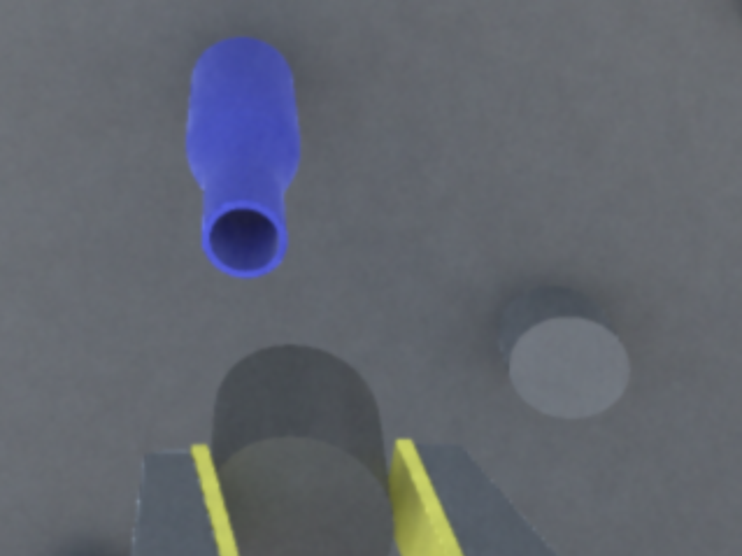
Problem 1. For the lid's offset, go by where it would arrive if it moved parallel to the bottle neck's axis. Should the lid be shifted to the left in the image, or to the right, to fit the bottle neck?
It should be shifted to the left.
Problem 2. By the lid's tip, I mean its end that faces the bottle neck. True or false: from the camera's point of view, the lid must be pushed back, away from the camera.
True
